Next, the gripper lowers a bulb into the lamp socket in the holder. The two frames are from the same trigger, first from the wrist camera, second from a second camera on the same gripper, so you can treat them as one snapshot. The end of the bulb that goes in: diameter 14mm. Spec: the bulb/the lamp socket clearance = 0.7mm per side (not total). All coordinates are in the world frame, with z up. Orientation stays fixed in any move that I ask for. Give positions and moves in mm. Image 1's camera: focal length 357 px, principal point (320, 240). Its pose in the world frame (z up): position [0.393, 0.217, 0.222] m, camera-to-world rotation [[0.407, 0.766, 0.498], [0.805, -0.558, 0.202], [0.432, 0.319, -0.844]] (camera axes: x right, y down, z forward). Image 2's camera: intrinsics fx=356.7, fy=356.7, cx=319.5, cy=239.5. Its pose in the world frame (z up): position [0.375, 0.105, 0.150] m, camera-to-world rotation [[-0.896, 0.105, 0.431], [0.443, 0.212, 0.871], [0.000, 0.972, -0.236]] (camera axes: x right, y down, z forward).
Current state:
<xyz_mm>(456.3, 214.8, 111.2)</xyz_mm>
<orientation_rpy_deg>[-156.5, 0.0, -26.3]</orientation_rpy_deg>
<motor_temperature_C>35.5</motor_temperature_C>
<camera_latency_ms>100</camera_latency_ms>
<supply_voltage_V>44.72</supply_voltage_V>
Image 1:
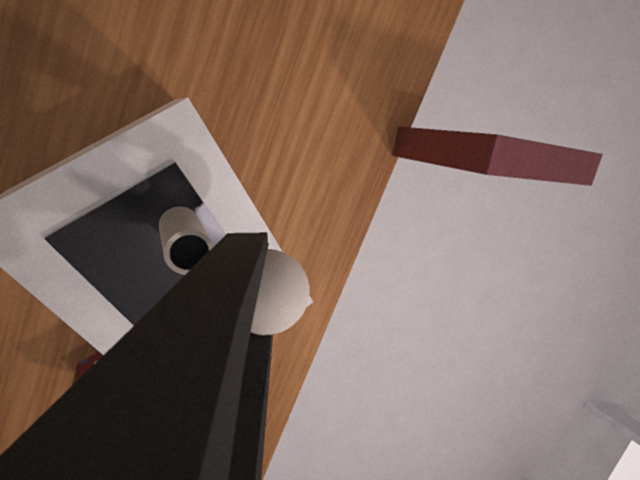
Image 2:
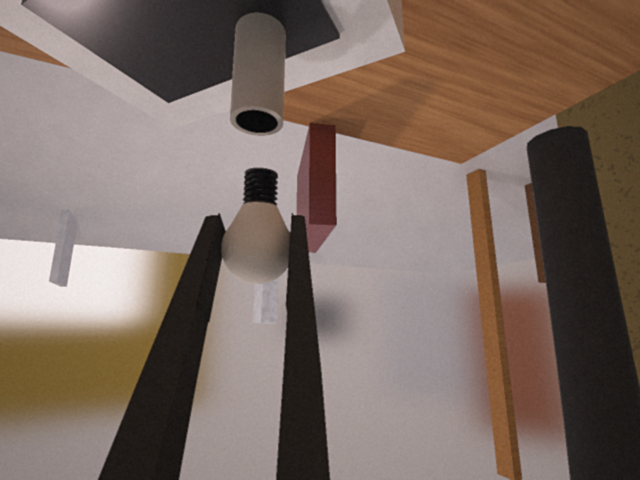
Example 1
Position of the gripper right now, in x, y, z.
(456.3, 214.8, 111.2)

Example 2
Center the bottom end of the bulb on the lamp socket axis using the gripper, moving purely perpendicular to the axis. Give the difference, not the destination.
(-7.6, -14.5, 0.0)
